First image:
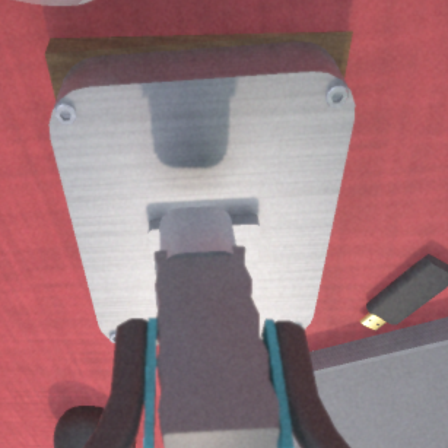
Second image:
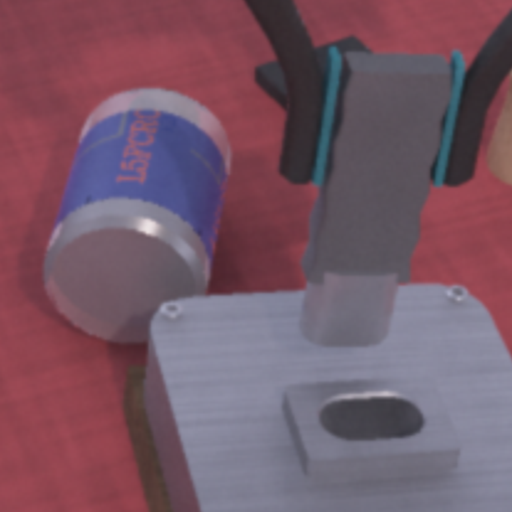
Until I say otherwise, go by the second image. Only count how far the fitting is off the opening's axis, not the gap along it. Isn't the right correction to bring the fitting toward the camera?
Yes
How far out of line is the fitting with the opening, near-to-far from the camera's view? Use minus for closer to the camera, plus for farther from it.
+16 mm
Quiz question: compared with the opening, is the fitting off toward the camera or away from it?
Away from it
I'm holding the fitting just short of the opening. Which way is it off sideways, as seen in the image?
Left.
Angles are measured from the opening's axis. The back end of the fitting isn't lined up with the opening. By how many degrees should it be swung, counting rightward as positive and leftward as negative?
-2°
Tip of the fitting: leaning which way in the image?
Left
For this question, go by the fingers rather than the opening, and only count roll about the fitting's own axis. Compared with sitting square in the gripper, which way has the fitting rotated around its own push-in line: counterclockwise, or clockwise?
It has rotated counterclockwise, by 4 degrees.
